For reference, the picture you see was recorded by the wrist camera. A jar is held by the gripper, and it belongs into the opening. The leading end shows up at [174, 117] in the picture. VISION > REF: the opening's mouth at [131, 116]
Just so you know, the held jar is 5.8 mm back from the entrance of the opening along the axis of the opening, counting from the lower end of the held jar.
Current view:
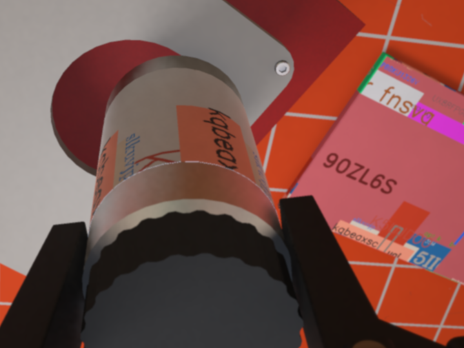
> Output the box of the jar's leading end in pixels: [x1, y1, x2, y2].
[112, 59, 236, 169]
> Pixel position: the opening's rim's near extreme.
[125, 39]
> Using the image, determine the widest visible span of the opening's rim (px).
161
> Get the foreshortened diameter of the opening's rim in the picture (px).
143
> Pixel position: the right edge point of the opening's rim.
[211, 110]
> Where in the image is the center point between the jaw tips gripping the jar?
[185, 242]
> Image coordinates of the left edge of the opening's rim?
[51, 121]
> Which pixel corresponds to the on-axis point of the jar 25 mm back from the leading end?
[178, 159]
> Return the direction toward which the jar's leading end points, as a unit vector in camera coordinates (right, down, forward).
[-0.05, -0.46, 0.88]
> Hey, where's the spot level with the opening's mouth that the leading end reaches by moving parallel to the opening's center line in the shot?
[173, 109]
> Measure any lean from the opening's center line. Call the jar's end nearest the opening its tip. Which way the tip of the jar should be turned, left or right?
It should be turned to the left.
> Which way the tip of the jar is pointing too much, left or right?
It points too much to the right.
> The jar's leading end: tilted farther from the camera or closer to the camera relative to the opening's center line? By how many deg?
1° closer
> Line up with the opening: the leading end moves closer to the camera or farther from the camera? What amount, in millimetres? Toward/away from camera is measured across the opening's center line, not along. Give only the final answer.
1.4 mm farther
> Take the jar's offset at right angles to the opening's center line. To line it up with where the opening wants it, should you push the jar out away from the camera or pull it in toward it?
Push out
